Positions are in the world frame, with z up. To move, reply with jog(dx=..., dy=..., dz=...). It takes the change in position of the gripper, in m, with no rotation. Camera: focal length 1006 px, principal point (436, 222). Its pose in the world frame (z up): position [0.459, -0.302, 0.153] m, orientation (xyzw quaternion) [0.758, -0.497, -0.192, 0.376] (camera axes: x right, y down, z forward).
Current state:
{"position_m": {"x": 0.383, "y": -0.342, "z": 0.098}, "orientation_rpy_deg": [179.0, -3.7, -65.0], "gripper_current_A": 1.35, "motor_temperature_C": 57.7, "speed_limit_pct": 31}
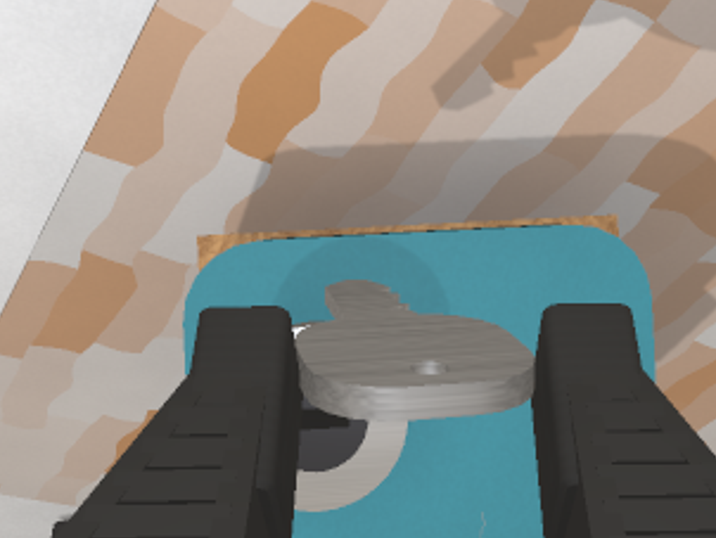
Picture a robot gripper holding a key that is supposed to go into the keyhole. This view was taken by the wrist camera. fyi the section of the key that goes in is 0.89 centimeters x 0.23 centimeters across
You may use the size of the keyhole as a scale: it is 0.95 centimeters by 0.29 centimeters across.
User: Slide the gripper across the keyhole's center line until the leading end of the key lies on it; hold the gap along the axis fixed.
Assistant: jog(dx=-0.013, dy=0.001, dz=0.014)
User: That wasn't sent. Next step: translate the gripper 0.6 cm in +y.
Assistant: jog(dx=0.000, dy=0.006, dz=0.000)
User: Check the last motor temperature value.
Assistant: 57.7 C
